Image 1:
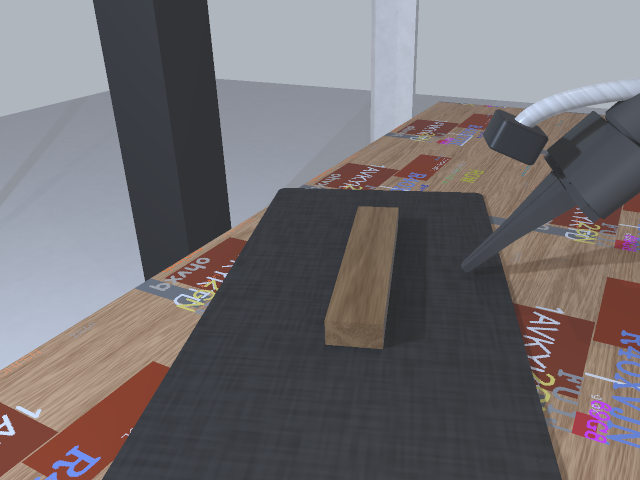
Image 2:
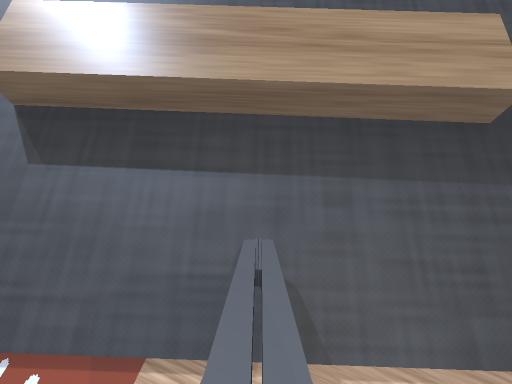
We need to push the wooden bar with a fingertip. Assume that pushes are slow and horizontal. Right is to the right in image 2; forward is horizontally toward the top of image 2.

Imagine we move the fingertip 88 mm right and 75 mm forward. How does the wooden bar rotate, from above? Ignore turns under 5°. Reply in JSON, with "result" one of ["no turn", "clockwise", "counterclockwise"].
{"result": "counterclockwise"}

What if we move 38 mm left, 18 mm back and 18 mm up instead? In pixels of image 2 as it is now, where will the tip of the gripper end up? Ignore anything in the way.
(109, 302)

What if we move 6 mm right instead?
(275, 245)

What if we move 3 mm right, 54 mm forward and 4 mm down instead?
(264, 120)

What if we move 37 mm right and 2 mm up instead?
(373, 244)
